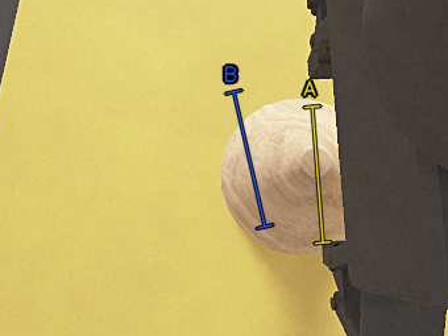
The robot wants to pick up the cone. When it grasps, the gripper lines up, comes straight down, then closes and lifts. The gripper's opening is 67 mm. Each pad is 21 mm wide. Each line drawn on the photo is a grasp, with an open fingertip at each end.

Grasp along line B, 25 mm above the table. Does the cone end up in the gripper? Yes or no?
No
